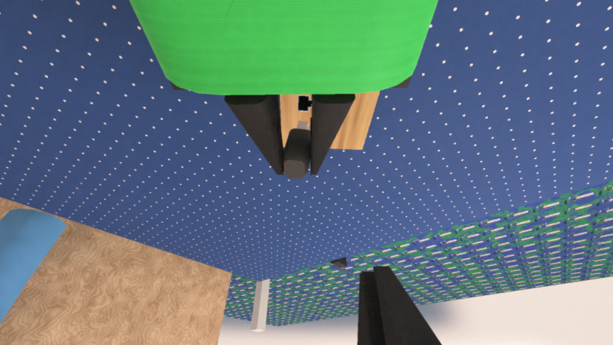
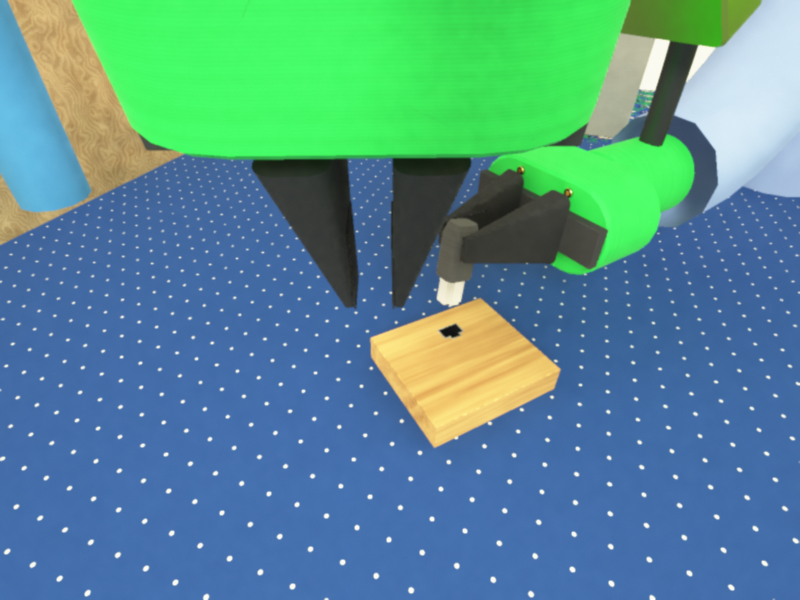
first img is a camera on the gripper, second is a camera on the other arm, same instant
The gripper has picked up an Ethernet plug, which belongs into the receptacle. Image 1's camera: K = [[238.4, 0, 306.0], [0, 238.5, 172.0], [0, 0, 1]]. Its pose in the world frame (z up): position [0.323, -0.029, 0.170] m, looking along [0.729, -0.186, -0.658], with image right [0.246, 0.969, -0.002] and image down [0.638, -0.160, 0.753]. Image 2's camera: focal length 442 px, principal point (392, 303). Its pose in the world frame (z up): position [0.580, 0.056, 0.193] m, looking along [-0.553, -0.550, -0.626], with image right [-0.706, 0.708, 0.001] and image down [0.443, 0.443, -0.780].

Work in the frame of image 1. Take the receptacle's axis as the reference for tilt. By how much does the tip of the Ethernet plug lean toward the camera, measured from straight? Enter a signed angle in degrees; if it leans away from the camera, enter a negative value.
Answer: -10°
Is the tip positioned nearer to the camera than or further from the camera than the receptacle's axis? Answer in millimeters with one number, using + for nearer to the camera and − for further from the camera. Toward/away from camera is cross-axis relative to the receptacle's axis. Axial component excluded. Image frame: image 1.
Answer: -3.9
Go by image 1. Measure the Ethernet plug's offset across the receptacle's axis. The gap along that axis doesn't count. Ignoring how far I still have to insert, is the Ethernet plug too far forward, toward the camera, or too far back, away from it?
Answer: It's too far back.
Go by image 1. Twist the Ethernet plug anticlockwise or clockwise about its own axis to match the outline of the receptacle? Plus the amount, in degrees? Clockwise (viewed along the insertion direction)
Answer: 0°
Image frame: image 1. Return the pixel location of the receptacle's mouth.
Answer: (303, 103)
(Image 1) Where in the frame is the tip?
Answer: (303, 128)
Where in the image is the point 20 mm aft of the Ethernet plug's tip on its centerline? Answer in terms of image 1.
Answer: (299, 144)
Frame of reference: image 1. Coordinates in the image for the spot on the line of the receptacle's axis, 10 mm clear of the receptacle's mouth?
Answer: (303, 111)
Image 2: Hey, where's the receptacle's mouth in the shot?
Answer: (450, 330)
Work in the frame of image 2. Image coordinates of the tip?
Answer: (448, 300)
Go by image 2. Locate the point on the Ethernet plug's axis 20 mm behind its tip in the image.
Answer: (454, 267)
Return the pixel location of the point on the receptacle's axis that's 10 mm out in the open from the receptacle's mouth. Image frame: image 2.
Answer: (452, 317)
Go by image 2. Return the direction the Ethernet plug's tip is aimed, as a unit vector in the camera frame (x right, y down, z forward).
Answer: [-0.10, 0.87, 0.48]
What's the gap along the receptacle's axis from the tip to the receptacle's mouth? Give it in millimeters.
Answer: 24.3 mm
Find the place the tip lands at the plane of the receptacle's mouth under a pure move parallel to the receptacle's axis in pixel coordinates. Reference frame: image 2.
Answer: (445, 332)
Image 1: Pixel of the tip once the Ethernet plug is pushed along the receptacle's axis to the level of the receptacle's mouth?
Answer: (303, 108)
